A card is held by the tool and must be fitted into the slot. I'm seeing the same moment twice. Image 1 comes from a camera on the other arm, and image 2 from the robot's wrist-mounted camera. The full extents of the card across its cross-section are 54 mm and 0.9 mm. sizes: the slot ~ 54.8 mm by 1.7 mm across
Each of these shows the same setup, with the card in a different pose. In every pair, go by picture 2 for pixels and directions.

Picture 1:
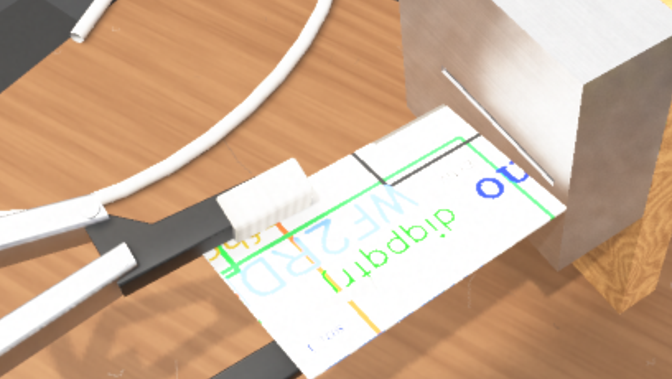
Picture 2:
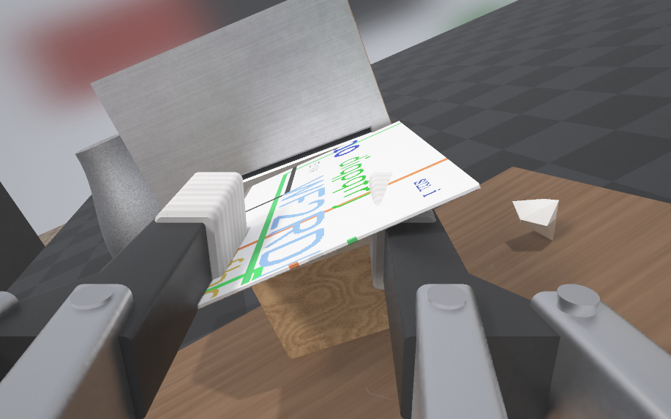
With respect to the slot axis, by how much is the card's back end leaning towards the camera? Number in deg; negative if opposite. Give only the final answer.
7

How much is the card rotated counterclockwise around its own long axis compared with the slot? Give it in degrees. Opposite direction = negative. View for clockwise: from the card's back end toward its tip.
3

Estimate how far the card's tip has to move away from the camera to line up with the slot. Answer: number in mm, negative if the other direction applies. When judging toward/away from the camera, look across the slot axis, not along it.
5.0

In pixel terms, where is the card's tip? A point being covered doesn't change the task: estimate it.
(323, 155)

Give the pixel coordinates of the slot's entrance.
(295, 158)

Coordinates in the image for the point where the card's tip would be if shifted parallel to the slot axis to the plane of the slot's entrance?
(324, 151)

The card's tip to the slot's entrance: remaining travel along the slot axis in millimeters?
4.8 mm

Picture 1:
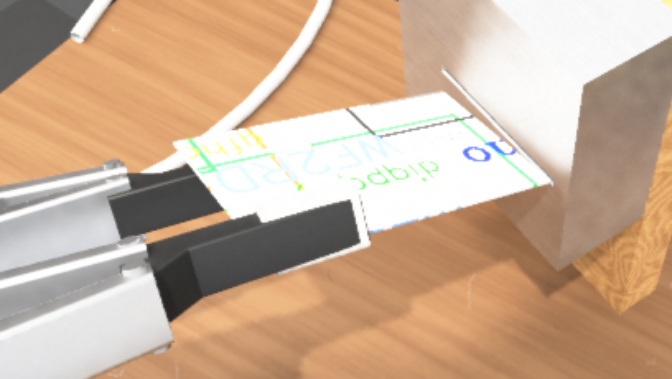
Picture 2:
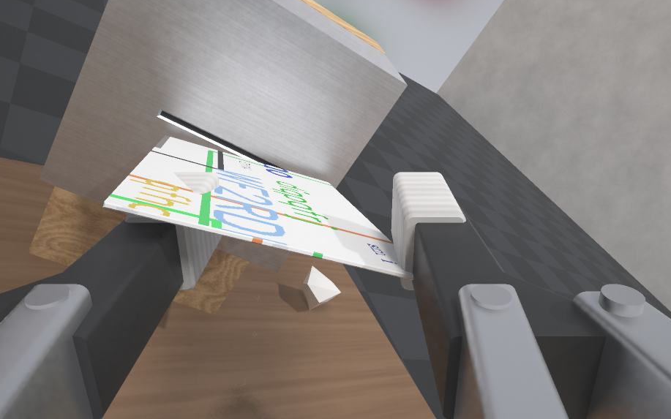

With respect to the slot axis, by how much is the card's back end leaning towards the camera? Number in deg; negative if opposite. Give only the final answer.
18

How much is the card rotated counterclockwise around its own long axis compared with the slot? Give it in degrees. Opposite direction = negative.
11

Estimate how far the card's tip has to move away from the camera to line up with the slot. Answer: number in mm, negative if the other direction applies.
-1.2

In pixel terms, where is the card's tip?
(250, 161)

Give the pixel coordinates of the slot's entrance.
(242, 152)

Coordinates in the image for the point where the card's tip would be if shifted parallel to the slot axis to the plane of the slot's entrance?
(251, 157)

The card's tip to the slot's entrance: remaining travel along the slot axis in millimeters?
3.0 mm
